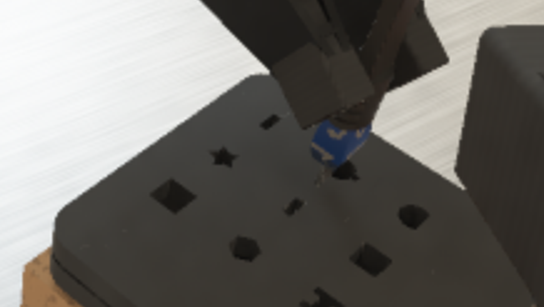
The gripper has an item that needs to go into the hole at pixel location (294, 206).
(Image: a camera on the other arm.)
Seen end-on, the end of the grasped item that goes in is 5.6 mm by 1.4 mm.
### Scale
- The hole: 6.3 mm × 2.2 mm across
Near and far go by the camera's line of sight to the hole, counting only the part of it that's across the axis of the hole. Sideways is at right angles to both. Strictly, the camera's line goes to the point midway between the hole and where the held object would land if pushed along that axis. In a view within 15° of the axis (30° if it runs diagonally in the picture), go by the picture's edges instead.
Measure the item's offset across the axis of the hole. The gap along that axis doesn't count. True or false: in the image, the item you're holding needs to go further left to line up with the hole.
True

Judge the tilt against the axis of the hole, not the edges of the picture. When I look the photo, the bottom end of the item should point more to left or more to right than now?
right

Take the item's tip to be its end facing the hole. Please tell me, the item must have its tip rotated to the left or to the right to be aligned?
To the right.

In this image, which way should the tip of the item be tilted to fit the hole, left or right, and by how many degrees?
Right, 3.0 degrees

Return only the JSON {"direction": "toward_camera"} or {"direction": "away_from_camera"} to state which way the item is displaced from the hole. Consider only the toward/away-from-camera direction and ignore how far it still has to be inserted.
{"direction": "away_from_camera"}
